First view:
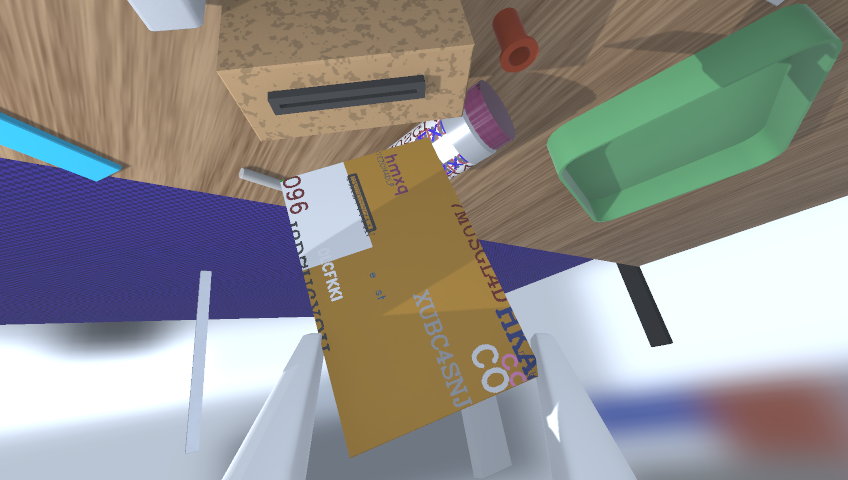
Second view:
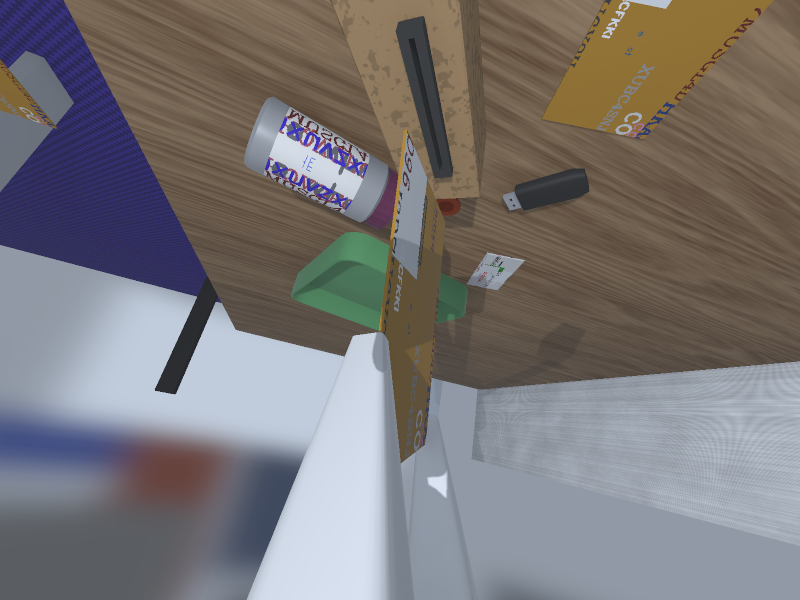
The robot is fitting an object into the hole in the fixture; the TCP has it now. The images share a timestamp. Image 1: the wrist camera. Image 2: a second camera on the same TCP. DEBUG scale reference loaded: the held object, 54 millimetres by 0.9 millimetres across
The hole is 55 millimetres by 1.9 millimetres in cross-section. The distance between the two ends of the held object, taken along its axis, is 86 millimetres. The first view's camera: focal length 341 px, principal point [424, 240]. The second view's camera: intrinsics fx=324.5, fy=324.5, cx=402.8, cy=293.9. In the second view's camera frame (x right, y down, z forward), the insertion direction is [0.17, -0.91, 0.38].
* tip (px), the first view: [356, 158]
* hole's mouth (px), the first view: [349, 98]
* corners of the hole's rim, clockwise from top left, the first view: [280, 104], [416, 89], [416, 92], [281, 108]
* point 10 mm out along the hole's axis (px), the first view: [352, 117]
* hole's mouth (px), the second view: [429, 118]
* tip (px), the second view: [429, 186]
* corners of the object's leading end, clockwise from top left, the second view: [405, 133], [408, 132], [444, 220], [442, 220]
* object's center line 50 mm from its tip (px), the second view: [414, 334]
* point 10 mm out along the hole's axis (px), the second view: [425, 137]
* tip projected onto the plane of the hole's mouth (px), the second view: [441, 117]
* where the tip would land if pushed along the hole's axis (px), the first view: [348, 89]
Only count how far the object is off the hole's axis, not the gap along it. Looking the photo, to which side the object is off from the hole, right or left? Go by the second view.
Right
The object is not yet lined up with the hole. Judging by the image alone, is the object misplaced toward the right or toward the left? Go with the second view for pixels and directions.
Toward the right
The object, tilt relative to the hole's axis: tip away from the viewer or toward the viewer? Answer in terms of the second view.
toward
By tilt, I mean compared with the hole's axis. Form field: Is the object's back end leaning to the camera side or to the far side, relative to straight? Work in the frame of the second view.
The back end leans 10° to the far side.
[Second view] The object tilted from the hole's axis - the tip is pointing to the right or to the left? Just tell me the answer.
left
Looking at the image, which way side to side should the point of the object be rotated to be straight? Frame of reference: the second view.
Right
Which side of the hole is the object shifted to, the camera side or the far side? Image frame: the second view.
The camera side, 1 mm.
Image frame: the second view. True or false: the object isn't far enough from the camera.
True
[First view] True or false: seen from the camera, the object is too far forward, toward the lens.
True
